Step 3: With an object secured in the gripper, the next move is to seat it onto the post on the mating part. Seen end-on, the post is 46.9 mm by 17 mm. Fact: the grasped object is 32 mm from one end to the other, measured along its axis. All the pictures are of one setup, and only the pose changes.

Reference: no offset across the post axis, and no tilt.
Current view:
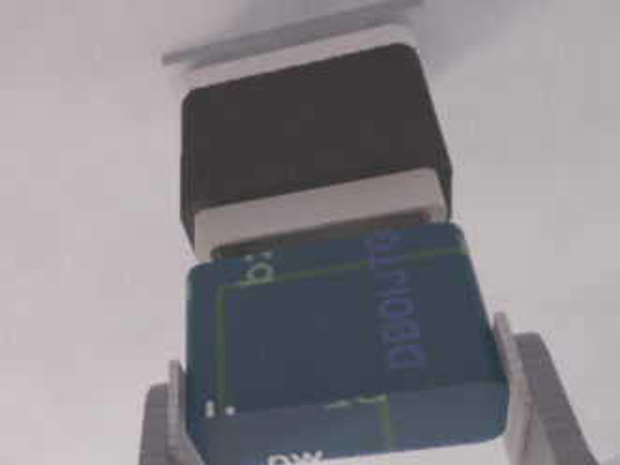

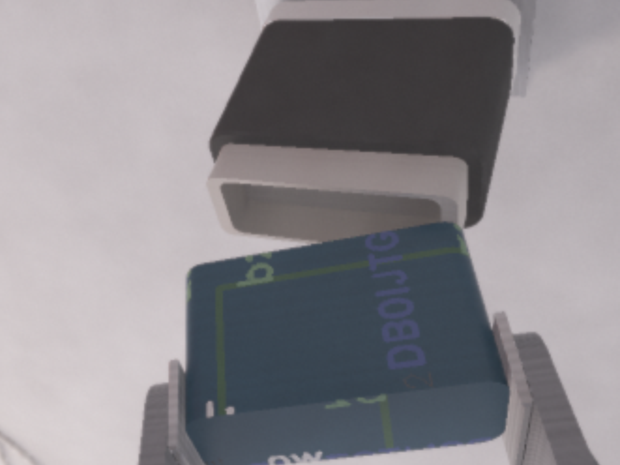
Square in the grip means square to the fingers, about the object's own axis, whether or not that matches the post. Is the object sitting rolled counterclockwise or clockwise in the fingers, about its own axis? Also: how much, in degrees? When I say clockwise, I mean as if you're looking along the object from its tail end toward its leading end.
0 deg
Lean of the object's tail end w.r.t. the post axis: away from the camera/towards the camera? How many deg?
towards, 7 deg
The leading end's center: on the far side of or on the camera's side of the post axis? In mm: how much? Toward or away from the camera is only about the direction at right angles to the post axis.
far side, 6 mm
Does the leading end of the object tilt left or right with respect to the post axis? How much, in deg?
left, 20 deg
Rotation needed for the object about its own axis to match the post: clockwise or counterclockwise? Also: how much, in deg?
0 deg
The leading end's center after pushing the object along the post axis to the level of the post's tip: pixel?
(336, 239)

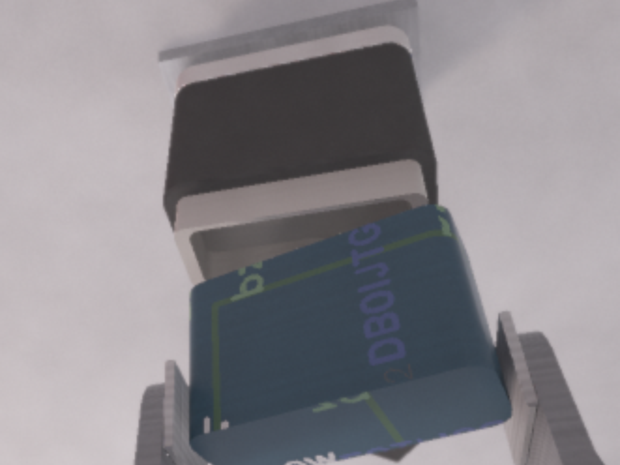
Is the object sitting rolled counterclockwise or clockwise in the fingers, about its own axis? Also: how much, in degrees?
counterclockwise, 14 deg
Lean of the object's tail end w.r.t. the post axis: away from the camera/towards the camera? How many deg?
away, 4 deg
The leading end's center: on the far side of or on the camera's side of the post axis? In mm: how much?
far side, 4 mm
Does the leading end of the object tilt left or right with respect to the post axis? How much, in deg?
left, 3 deg
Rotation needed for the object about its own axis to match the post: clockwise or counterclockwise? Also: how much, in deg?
clockwise, 14 deg
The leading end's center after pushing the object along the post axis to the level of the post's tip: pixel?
(322, 255)
